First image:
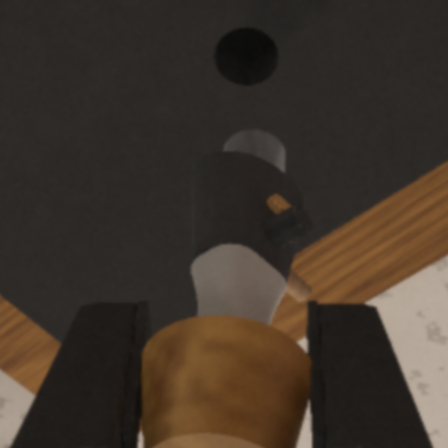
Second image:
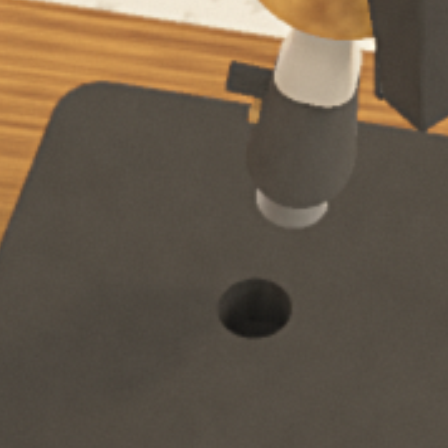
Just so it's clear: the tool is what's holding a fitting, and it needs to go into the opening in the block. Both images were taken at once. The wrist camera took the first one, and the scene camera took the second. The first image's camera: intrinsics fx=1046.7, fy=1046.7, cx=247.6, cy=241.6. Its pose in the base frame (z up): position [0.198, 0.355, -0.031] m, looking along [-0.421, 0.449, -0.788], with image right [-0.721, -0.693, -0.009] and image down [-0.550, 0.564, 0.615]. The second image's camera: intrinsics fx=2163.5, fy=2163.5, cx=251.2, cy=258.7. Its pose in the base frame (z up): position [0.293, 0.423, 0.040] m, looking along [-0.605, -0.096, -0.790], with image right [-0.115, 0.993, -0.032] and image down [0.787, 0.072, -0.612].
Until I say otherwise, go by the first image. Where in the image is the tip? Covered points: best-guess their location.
(254,152)
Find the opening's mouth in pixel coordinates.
(246,57)
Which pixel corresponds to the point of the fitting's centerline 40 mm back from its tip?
(220,432)
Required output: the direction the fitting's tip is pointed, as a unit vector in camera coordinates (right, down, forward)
[0.08, -0.71, 0.70]
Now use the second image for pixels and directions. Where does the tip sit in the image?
(291,202)
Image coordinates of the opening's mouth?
(254,308)
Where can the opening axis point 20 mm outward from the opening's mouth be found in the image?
(248,190)
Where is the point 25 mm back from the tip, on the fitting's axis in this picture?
(324,35)
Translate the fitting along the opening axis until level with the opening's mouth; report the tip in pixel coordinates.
(293,273)
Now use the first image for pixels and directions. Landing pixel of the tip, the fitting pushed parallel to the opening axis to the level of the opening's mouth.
(255,99)
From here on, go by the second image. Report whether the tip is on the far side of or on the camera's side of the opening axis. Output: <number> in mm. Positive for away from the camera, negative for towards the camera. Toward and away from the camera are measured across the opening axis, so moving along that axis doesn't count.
+4.5
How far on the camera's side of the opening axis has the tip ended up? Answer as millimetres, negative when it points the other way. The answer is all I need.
-4.5
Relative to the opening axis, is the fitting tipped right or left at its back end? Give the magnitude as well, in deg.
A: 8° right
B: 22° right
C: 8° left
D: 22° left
A
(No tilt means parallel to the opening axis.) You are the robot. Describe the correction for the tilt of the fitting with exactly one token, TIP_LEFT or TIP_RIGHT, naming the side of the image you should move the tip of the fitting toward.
TIP_RIGHT
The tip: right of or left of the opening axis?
Right
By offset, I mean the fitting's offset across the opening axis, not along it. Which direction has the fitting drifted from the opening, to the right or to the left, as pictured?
It has drifted to the right.
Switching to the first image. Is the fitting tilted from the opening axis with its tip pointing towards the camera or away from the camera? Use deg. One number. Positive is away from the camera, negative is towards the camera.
-7
